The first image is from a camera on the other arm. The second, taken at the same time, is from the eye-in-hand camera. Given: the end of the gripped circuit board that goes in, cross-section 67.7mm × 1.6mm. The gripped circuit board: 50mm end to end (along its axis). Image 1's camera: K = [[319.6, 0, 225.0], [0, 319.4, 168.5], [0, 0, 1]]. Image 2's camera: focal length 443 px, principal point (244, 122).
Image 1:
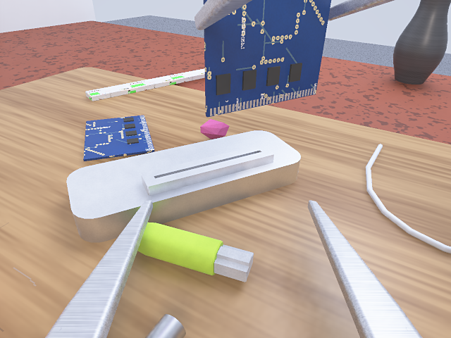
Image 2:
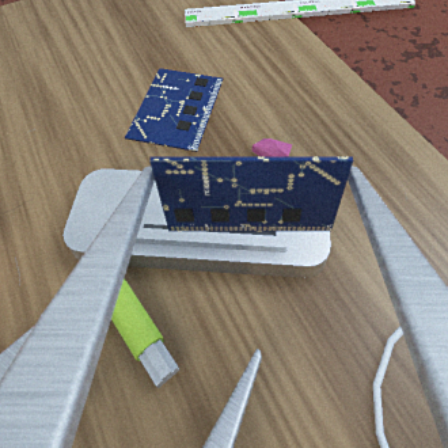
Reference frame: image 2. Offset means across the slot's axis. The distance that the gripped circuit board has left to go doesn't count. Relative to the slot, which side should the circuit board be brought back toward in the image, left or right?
Left

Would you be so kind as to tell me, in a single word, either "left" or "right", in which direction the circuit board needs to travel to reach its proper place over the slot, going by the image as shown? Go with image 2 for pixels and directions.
left

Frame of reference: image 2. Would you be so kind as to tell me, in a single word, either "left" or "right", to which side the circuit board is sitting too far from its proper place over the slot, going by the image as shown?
right

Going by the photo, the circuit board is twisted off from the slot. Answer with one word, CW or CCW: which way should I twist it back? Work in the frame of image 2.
CW

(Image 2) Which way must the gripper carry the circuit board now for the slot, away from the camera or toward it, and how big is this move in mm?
Away from the camera, 21 mm.
